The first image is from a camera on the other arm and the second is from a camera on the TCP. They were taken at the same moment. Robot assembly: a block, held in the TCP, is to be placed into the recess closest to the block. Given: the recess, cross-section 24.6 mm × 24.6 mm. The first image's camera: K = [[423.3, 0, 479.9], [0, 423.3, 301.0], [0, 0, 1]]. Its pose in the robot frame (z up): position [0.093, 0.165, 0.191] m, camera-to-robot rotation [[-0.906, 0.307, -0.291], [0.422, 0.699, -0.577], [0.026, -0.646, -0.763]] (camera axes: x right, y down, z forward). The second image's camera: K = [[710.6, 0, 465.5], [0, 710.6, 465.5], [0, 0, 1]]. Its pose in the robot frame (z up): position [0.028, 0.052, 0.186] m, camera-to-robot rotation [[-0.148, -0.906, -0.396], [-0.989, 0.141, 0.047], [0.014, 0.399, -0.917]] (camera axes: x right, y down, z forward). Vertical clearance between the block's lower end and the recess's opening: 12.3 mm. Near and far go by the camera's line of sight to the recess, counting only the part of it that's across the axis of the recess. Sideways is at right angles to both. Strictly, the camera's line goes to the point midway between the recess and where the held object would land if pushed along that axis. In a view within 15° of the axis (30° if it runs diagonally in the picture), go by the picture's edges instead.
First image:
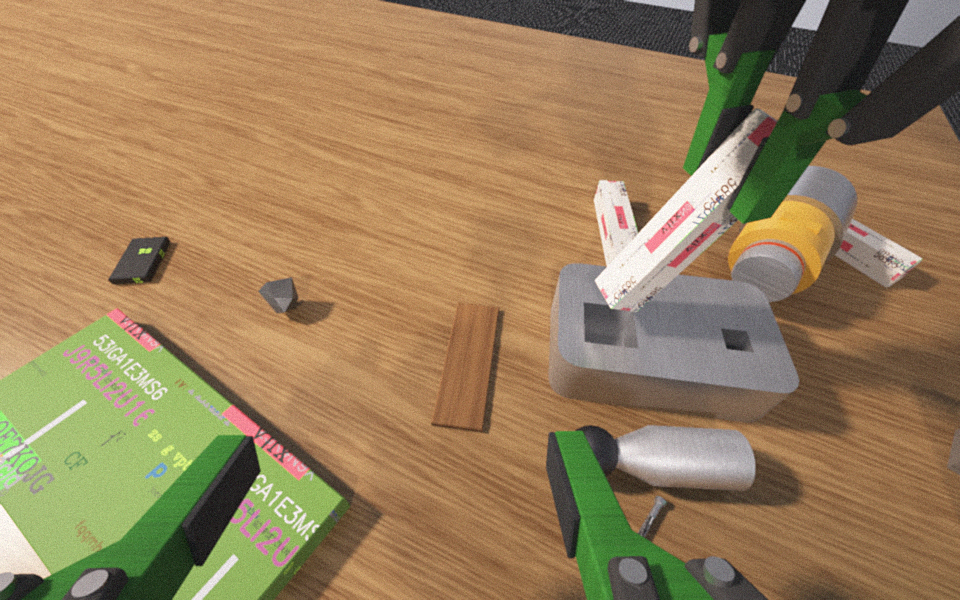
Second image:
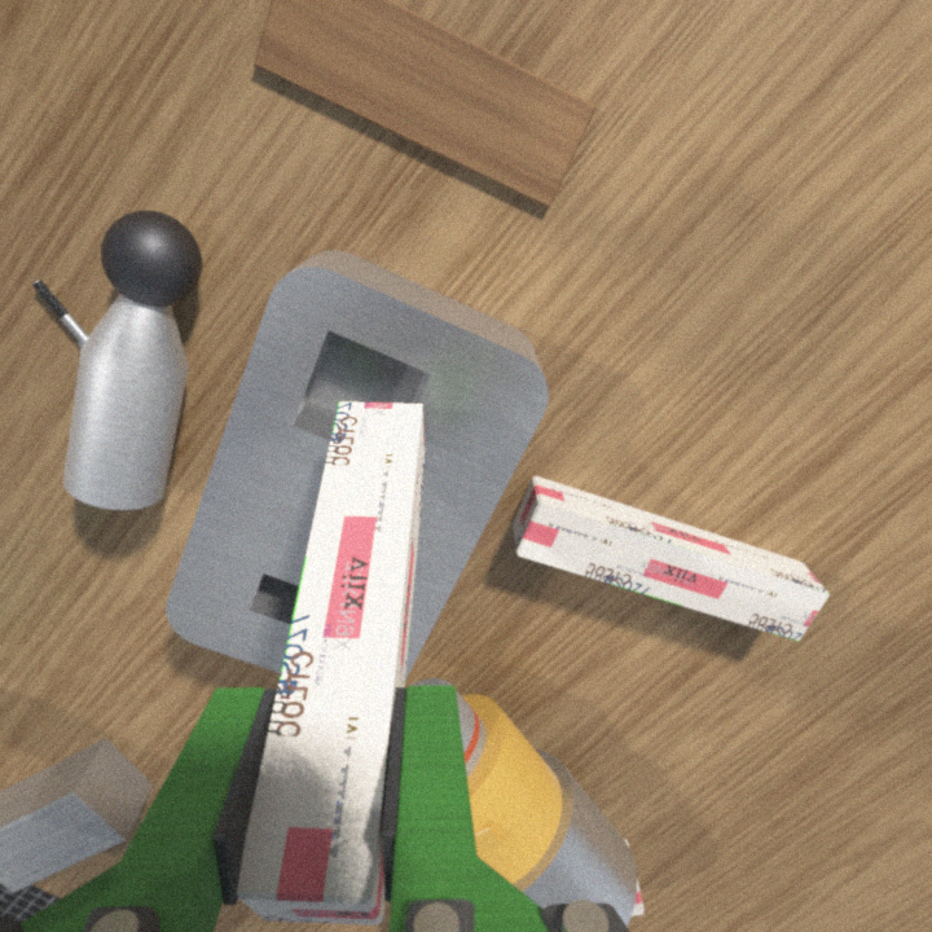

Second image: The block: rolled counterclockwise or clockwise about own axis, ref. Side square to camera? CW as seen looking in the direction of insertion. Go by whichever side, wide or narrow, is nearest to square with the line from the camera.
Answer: Counterclockwise

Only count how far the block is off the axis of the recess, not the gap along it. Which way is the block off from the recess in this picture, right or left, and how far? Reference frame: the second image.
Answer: Right, 7.0 mm

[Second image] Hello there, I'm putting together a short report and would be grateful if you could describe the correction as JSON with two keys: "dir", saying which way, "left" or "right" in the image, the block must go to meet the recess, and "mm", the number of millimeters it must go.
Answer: {"dir": "left", "mm": 7.0}

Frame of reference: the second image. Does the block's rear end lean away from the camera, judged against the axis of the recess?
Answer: Yes

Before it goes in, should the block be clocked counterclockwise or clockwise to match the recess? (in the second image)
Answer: clockwise
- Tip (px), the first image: (615,297)
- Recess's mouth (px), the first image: (609,324)
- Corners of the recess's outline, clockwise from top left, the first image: (583,302), (633,308), (638,348), (584,342)
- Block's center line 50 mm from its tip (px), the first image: (696,216)
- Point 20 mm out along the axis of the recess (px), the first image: (621,297)
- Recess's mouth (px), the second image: (360,400)
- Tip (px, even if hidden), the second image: (384,429)
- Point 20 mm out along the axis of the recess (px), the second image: (348,431)
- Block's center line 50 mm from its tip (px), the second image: (352,642)
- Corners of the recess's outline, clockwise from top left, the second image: (328,330), (430,374), (390,464), (292,425)
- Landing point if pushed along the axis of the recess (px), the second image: (389,410)
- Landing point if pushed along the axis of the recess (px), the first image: (608,313)

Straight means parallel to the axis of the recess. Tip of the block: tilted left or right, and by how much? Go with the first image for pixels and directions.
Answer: Left by 20°

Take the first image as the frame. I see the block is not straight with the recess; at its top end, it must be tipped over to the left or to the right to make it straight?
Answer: It must be tipped to the left.
